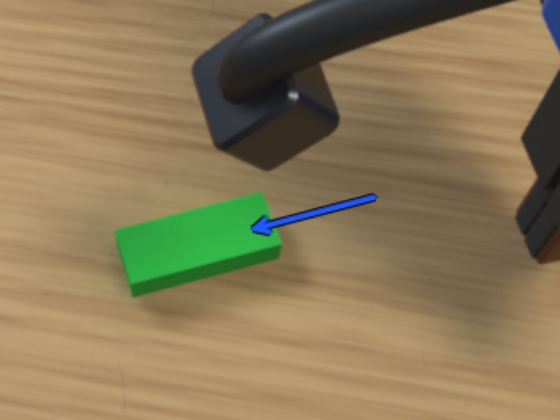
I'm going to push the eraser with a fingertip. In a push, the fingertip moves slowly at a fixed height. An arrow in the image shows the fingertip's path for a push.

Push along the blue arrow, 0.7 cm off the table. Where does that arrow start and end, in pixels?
From [373, 197] to [254, 228]

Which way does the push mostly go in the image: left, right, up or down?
left

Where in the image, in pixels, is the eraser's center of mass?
[197, 244]

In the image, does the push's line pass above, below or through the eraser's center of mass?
Through it

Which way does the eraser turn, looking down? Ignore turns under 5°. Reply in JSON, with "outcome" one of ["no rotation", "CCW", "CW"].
{"outcome": "no rotation"}
